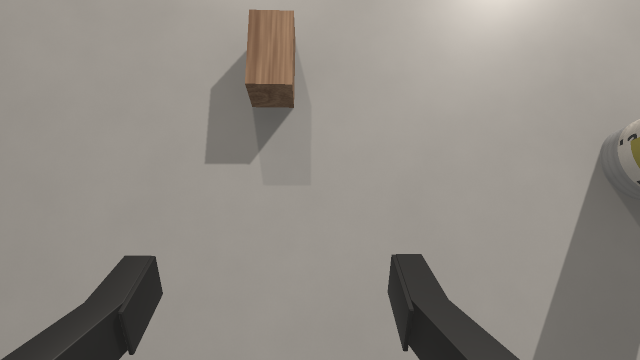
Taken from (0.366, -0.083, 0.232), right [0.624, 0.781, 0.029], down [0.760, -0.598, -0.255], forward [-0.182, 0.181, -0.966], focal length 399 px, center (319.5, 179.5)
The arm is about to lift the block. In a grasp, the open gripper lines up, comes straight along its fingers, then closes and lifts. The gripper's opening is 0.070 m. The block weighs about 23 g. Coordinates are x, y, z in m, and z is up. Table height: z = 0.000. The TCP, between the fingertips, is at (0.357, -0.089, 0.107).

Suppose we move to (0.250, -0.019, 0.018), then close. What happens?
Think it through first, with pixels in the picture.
Open fingertips: (213, 59) and (330, 60)
Their height above the table: 0.018 m
Way in: clear.
The fingers overlap it by 0.022 m from their tips.
Width at the pads: 0.026 m
Once gripped, the pads press on it head-on.
Weight: about 23 g
Center of mass: (272, 60)
The pads can hold that.
Answer: It's held firmly, and lifts cleanly.
